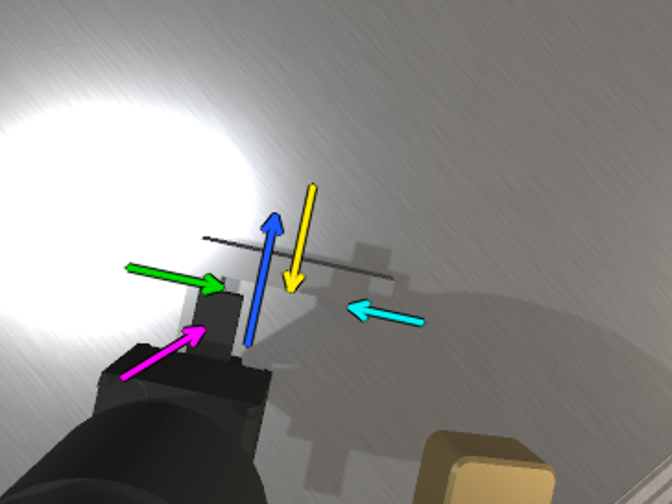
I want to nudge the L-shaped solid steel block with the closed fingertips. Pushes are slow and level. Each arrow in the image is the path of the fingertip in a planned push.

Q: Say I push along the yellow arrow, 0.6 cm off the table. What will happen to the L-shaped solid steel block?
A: It slides, and turns clockwise by about 20° (seen from above).
